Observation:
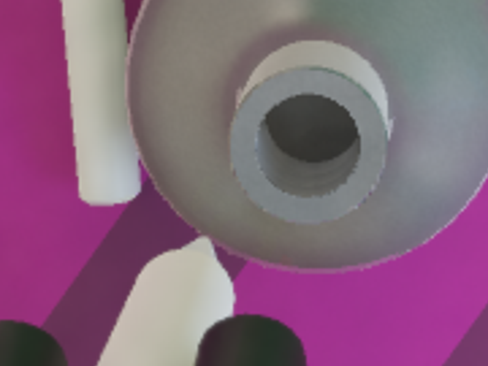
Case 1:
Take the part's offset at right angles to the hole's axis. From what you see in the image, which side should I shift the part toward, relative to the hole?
The right
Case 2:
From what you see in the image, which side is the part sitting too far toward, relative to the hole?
The left
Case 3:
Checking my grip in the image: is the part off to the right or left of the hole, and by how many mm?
Left, 10.4 mm
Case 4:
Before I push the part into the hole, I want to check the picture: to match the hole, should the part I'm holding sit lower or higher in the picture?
higher
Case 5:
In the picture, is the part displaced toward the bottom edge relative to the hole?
Yes
